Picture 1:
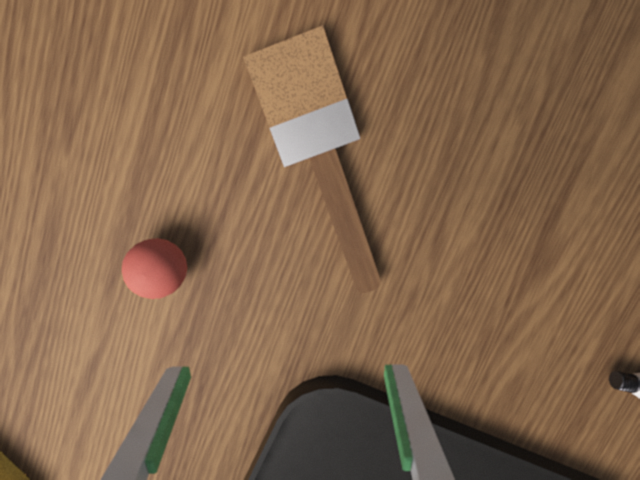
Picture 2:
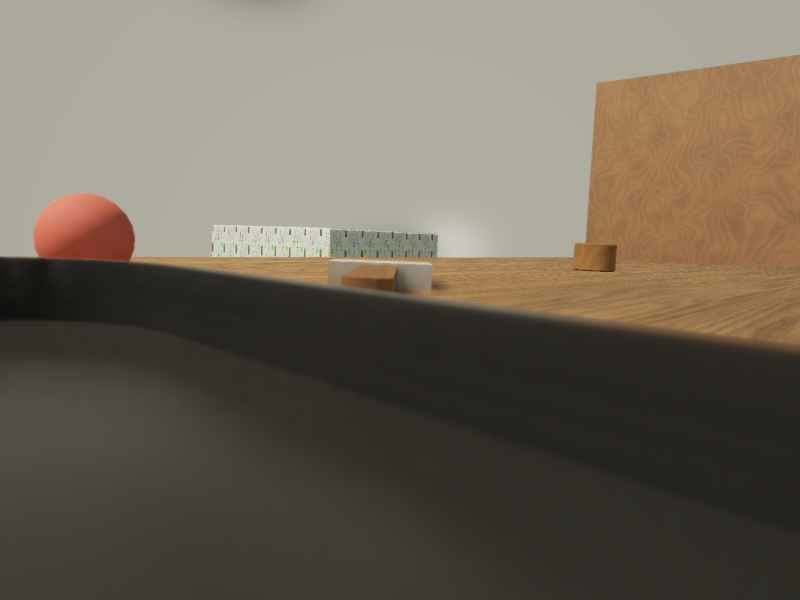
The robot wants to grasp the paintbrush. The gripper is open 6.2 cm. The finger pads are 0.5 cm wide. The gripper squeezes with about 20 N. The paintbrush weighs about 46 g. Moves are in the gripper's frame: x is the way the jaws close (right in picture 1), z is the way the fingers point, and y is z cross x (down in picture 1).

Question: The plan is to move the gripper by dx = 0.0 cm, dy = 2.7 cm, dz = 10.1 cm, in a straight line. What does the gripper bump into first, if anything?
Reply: Nothing

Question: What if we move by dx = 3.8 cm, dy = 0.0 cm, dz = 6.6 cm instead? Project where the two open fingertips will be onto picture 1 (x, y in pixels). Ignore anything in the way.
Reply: [310, 263] and [442, 262]

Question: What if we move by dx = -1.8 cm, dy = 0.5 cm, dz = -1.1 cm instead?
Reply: [122, 411] and [327, 409]

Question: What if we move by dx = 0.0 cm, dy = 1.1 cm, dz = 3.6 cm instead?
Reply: [219, 323] and [368, 322]
